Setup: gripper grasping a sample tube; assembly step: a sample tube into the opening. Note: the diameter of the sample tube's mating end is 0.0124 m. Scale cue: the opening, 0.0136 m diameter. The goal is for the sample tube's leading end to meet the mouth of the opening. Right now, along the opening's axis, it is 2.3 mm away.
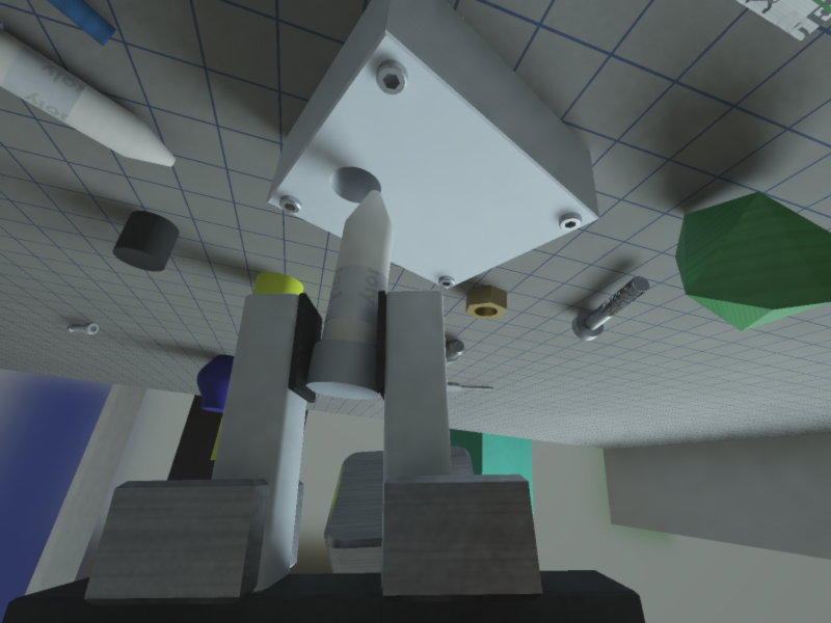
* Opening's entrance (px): [355, 186]
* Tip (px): [375, 194]
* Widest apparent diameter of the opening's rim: 53 px
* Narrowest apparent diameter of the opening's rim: 35 px
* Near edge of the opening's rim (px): [358, 167]
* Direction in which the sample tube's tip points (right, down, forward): [0.09, -0.91, 0.41]
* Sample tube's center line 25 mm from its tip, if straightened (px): [361, 277]
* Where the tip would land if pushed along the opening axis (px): [376, 187]
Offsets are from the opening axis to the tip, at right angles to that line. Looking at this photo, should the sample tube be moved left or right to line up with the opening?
It should be moved left.
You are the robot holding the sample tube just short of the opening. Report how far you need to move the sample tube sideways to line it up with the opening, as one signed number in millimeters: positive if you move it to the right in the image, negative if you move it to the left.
-5.3 mm
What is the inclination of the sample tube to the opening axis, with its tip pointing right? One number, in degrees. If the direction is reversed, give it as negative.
0
